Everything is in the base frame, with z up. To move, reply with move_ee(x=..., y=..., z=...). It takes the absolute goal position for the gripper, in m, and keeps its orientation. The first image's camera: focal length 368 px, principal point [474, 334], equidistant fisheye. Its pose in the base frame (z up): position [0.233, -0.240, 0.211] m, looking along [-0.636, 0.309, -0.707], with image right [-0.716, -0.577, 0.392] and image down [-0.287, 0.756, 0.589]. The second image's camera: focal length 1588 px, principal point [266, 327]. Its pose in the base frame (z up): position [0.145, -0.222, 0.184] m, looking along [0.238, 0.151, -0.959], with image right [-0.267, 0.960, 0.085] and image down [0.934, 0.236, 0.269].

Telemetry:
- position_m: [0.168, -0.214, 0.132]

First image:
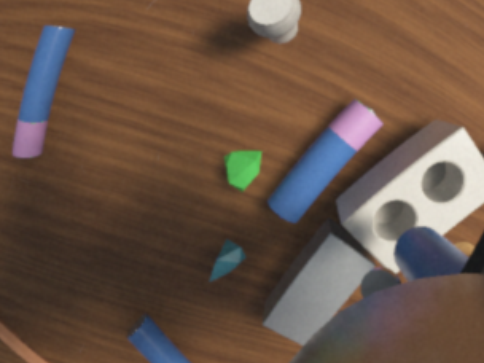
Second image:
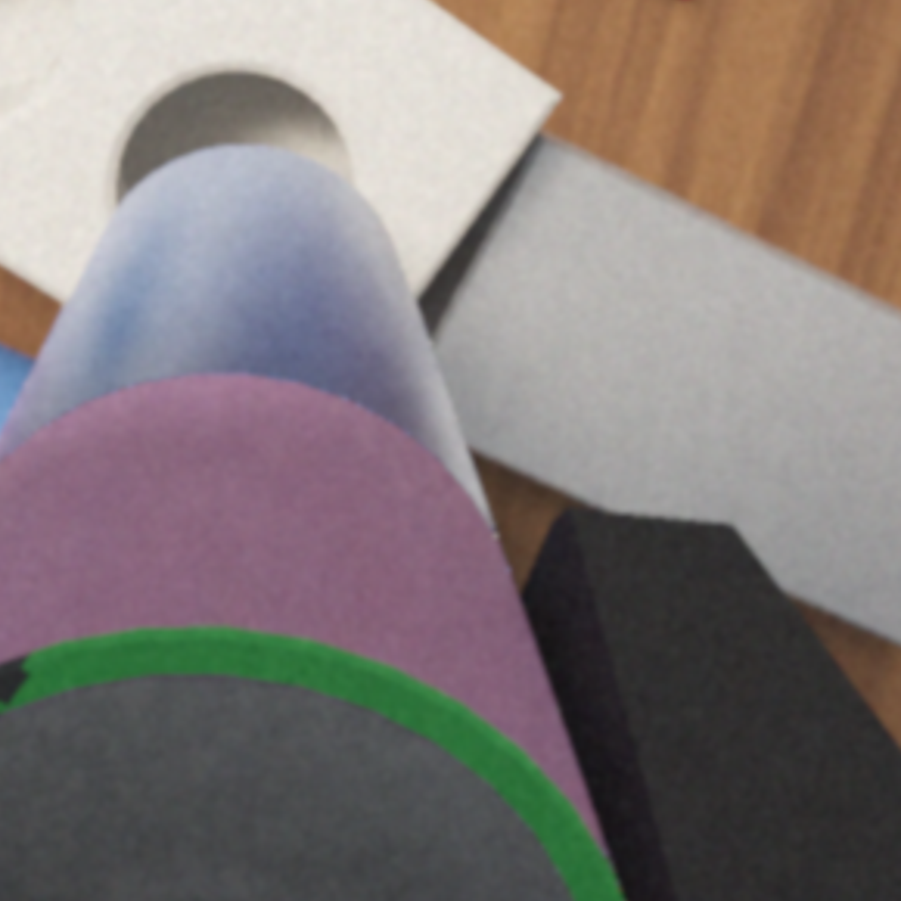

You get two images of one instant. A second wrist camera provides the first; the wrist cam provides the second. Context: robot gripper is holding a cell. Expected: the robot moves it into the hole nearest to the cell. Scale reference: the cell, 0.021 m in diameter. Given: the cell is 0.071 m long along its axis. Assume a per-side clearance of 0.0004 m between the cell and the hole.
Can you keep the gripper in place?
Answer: move_ee(x=0.168, y=-0.214, z=0.132)

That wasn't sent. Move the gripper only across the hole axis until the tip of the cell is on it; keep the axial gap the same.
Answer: move_ee(x=0.168, y=-0.212, z=0.132)
